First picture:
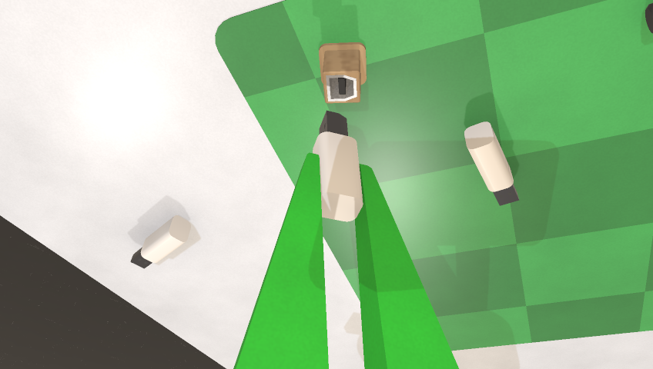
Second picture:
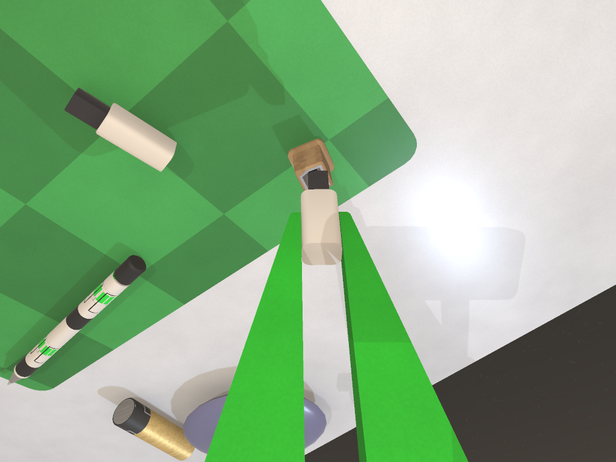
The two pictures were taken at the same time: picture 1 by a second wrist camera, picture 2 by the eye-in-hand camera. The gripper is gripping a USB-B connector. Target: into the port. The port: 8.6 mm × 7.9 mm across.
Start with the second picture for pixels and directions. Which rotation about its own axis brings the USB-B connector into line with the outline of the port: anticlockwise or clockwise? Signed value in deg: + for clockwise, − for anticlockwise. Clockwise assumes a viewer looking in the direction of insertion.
-22

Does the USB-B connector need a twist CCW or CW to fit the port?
It needs a 22° twist CCW.

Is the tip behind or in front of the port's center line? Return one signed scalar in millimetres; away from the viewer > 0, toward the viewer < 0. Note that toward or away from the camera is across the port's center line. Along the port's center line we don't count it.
-7

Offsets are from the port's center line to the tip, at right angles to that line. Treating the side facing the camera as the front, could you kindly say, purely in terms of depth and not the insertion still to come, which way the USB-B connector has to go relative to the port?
Toward the back

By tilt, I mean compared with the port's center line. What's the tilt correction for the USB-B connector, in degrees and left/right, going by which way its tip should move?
4° left

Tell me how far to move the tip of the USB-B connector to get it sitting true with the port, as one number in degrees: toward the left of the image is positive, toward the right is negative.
4°

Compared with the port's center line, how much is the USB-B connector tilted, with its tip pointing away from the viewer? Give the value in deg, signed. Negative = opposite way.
-3

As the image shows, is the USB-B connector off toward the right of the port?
Yes

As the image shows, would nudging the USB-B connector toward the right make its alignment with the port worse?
Yes
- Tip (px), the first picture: (333, 121)
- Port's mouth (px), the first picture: (341, 88)
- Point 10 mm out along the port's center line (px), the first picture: (340, 107)
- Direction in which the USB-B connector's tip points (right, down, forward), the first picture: [-0.02, -0.70, 0.71]
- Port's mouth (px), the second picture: (314, 179)
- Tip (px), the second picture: (317, 178)
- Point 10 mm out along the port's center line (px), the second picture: (316, 194)
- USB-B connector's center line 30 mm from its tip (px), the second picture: (320, 235)
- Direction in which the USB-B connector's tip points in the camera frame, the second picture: [-0.02, -0.70, 0.71]
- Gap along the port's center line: 10 mm
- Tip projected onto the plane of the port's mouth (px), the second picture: (315, 164)
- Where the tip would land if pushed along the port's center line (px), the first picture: (334, 103)

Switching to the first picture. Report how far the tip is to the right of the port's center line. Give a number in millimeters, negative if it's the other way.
-2

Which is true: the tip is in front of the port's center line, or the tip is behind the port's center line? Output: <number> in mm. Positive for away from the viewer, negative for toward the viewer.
7

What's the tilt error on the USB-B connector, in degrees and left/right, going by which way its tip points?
4° left

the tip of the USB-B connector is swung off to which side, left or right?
left
